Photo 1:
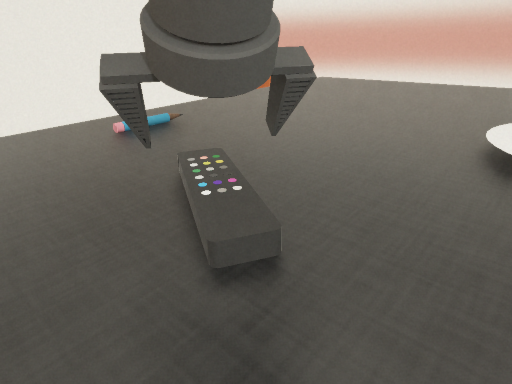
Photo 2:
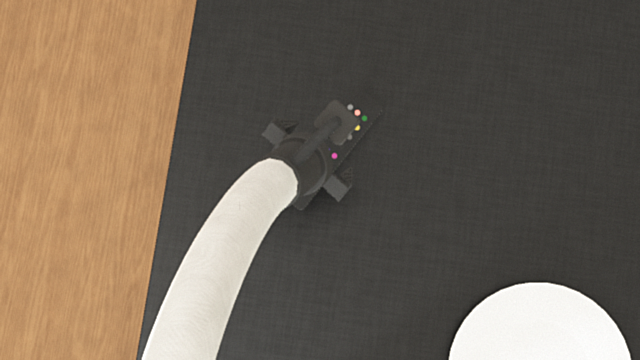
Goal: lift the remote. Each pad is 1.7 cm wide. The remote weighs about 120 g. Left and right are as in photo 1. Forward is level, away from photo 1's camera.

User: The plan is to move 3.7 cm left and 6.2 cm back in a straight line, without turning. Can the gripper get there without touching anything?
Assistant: Yes
